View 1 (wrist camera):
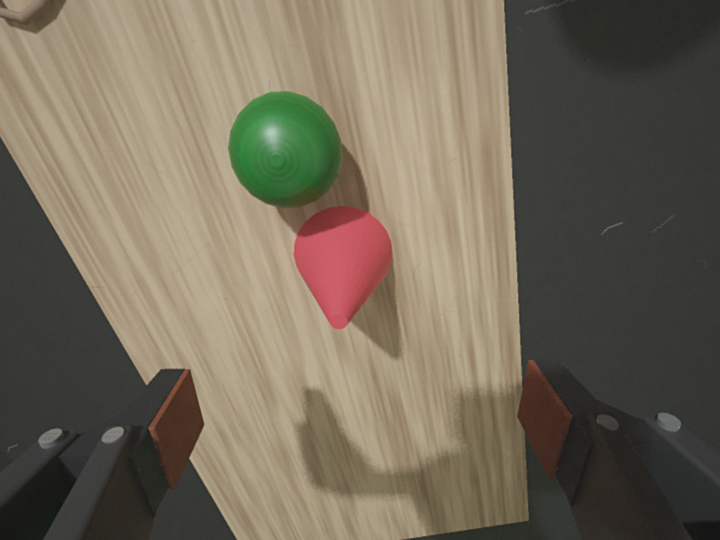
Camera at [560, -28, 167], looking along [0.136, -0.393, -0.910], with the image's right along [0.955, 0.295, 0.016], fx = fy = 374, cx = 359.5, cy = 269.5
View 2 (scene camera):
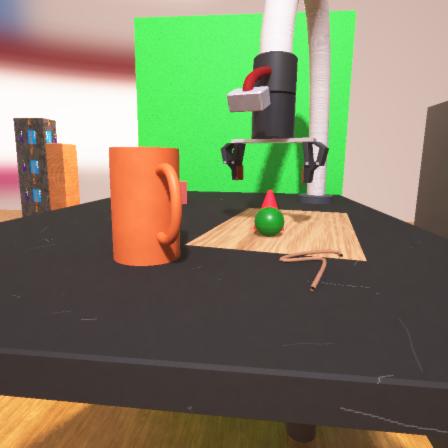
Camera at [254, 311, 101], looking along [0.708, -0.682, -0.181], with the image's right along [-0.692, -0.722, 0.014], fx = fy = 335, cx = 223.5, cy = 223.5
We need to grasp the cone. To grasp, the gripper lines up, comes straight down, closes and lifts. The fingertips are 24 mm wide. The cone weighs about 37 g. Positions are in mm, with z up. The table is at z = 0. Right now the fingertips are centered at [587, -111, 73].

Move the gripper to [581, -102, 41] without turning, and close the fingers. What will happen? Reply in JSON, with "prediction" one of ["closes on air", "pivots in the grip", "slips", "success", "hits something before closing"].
{"prediction": "success"}

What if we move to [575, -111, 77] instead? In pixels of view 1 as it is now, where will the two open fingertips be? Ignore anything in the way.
[153, 398] and [492, 390]

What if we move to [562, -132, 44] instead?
[158, 370] and [415, 364]

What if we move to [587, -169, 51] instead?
[200, 458] and [440, 452]

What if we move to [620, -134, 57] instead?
[290, 429] and [553, 422]

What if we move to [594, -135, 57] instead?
[223, 415] and [493, 408]

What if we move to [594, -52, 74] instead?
[250, 241] and [648, 232]

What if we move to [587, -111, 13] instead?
[246, 305] and [470, 299]
